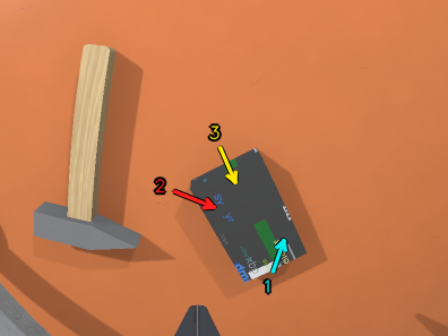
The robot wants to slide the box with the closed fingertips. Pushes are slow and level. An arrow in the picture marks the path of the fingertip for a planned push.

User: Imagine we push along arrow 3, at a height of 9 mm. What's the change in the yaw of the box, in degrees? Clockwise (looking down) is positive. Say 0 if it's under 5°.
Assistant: 0
